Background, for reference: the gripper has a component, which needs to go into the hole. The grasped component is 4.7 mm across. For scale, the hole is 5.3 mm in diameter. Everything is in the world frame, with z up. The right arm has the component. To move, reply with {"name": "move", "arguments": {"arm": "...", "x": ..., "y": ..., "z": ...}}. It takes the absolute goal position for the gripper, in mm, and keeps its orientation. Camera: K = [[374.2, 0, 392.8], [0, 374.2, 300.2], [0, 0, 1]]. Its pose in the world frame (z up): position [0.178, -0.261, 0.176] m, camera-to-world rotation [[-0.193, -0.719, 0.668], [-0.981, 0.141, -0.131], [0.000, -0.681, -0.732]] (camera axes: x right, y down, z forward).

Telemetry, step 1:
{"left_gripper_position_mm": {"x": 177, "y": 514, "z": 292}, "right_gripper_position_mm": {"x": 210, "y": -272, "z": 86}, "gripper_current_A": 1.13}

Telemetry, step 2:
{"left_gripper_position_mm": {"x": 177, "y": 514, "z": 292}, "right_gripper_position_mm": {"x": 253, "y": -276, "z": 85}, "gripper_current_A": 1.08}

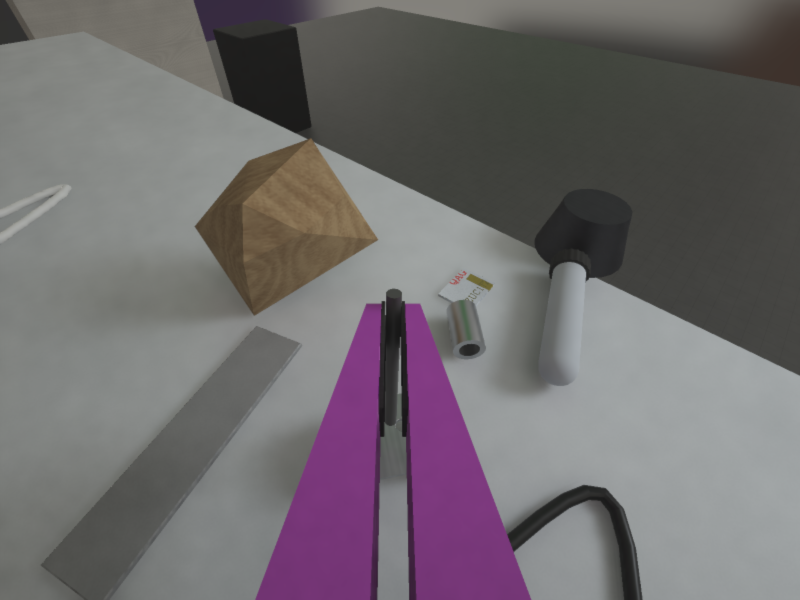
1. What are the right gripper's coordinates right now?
{"x": 253, "y": -276, "z": 85}
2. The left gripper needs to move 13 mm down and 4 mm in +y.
{"name": "move", "arguments": {"arm": "left", "x": 177, "y": 518, "z": 279}}
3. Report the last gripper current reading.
1.08 A
